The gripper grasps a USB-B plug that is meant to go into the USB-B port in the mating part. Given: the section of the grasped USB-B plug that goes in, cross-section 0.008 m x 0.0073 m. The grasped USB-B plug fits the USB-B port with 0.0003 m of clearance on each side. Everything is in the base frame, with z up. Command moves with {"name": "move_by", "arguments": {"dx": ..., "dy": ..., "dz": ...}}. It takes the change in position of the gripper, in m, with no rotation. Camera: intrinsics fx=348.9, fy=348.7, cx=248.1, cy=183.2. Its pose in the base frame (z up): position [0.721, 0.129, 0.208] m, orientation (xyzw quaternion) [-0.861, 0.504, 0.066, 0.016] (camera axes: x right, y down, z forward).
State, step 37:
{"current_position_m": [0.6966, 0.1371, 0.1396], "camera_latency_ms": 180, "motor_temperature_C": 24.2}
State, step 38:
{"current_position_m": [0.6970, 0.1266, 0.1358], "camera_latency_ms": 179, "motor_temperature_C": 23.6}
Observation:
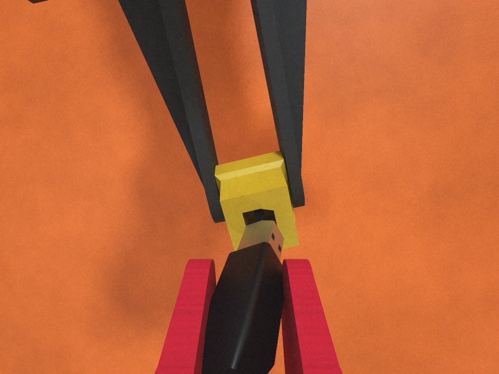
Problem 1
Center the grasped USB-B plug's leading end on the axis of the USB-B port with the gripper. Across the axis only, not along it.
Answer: {"name": "move_by", "arguments": {"dx": 0.0003, "dy": 0.0013, "dz": 0.0005}}

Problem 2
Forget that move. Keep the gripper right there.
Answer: {"name": "move_by", "arguments": {"dx": 0.0000, "dy": 0.0000, "dz": 0.0000}}

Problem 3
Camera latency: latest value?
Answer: 179 ms
